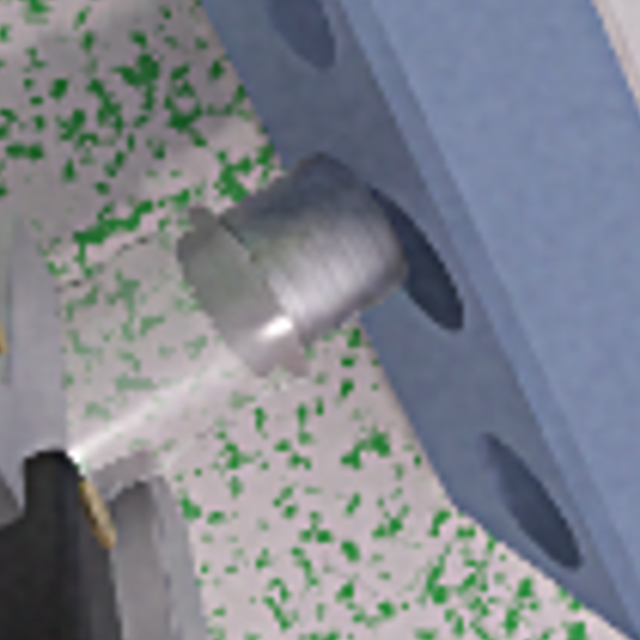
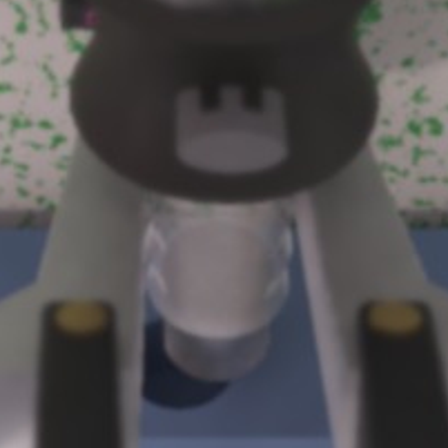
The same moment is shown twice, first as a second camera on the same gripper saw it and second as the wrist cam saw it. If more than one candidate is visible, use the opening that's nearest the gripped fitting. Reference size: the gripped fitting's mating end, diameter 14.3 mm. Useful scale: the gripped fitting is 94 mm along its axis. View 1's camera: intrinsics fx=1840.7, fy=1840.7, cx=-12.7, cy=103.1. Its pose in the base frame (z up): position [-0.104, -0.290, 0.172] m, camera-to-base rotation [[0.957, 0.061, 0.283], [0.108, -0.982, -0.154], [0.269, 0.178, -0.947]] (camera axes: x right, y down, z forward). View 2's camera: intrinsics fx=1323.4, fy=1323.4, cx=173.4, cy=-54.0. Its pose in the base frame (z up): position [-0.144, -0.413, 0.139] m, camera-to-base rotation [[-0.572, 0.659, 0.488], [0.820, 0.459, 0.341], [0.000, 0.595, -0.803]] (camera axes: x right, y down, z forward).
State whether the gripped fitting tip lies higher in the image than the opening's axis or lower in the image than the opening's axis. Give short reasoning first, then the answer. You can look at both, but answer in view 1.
Leading end at (360, 217), opening at (410, 259)
Gap along the axis ≈ 1.7 mm
Pushed straight in, it lands at (376, 207)
Its miss has a component of 61.4 px up in the image
Scale that way ≈ 11.28 px/mm
Offset = 61.4 / 11.28 = 5.4 mm
Answer: higher

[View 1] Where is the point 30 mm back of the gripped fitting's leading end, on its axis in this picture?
(81, 395)

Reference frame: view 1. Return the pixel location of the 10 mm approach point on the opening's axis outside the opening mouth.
(318, 317)

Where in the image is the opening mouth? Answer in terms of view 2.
(179, 360)

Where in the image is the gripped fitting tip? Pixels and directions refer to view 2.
(215, 338)

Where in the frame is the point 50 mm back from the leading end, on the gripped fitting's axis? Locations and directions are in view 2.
(224, 64)

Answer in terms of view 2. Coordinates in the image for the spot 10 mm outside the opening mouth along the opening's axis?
(179, 313)

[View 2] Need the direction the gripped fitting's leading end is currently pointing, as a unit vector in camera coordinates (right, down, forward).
[0.00, 0.80, 0.60]

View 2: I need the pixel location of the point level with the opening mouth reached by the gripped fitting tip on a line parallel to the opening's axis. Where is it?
(215, 346)
